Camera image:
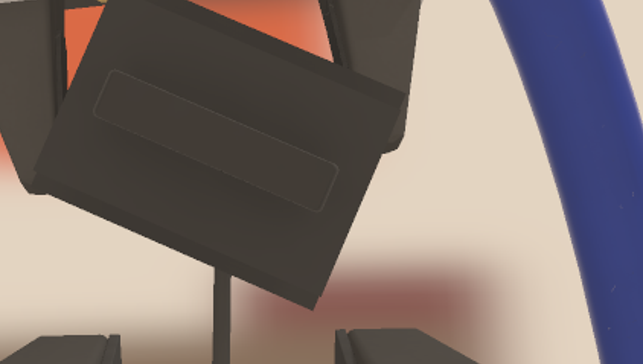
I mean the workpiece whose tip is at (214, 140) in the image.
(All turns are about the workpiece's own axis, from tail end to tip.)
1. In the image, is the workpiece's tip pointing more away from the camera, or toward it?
toward

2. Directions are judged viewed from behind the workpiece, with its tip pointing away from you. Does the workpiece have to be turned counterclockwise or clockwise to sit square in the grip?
clockwise

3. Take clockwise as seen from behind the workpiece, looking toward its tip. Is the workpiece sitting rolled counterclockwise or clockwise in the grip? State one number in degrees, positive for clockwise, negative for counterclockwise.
-30

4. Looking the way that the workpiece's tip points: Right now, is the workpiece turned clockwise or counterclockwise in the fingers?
counterclockwise
